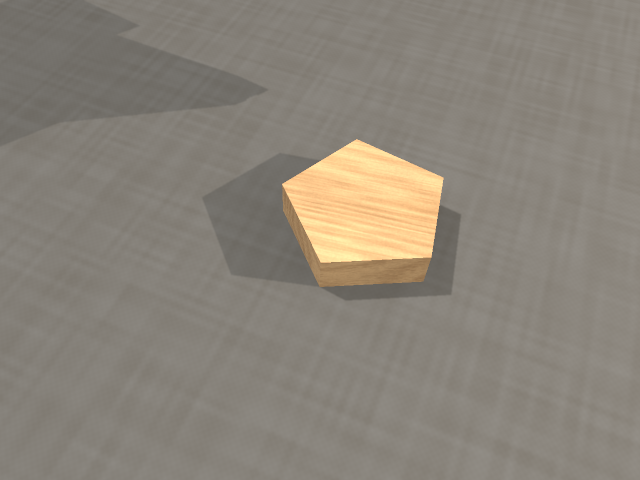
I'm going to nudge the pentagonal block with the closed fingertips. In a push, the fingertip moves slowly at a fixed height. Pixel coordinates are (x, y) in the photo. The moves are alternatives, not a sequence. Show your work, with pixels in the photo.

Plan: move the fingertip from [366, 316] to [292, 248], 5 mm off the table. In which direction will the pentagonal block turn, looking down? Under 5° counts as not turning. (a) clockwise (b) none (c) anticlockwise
Center of mass: [364, 214]
Looking along the push, its line passes 25 mm left of the center of mass.
Pushing on the left turns it clockwise.
Answer: a

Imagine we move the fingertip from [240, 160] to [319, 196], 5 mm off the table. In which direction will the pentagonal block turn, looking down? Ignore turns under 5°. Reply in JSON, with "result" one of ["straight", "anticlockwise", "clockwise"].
Center of mass: [364, 214]
The line of the push goes through the center of mass.
That leaves almost no lever to turn it.
Answer: {"result": "straight"}
